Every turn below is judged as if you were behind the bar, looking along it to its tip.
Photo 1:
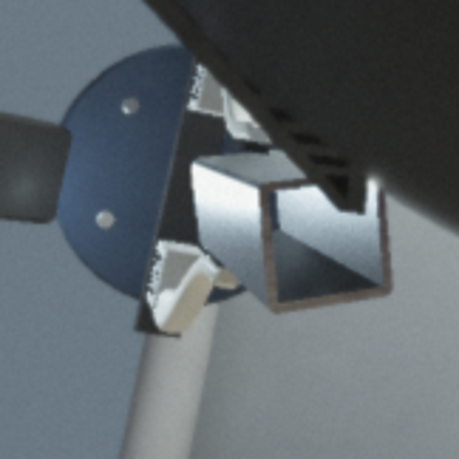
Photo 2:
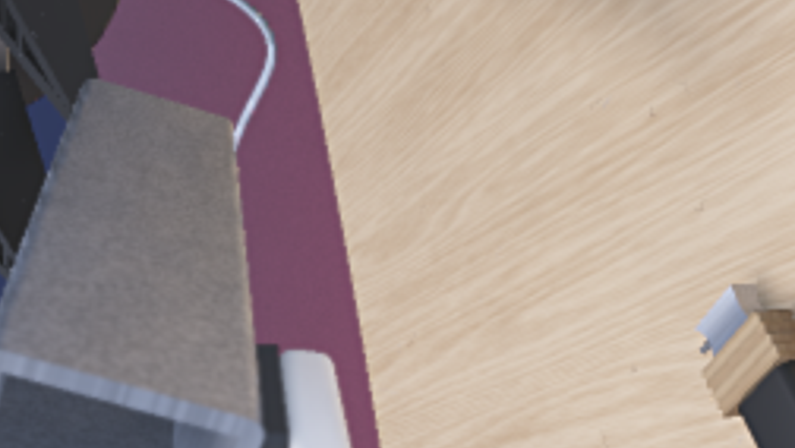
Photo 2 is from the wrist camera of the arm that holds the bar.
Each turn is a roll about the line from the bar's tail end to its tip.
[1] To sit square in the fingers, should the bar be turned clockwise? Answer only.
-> No
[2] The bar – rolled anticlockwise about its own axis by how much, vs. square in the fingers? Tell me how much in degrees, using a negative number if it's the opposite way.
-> -17.9
